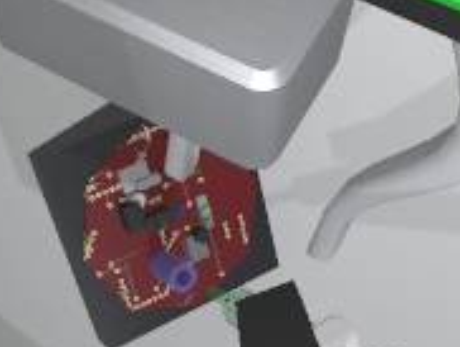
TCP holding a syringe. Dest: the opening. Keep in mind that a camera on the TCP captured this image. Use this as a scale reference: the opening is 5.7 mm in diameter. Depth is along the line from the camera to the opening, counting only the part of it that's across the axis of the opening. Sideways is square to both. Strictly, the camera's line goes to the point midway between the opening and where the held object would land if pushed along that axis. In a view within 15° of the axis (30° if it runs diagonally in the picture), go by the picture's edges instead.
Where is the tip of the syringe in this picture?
[212, 292]
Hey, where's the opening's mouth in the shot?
[183, 278]
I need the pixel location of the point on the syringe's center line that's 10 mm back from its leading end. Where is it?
[228, 300]
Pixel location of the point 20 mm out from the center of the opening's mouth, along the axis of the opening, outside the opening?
[214, 299]
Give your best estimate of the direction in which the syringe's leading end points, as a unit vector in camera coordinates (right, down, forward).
[-0.34, -0.25, 0.91]
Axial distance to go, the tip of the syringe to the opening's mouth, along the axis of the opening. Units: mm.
14 mm
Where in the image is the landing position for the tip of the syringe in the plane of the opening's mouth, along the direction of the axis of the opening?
[190, 277]
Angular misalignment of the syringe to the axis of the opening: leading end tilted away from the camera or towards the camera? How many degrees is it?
away, 5.1°
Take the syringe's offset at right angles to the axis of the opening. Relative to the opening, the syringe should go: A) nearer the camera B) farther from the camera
A
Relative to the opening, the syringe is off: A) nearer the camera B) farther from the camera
B
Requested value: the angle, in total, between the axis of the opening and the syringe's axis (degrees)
5.5°
